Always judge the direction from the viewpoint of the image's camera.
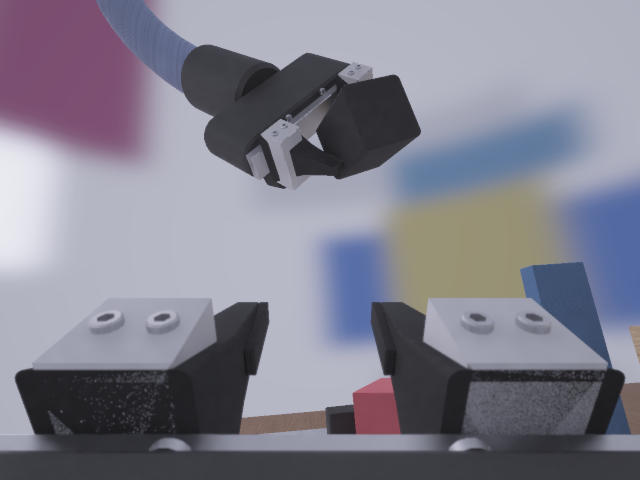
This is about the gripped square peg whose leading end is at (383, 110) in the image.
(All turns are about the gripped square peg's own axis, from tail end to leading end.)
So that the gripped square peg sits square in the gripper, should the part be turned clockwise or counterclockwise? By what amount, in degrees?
24 deg counterclockwise
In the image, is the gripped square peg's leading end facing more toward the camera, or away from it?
Toward
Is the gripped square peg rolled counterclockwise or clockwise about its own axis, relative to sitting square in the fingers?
Clockwise
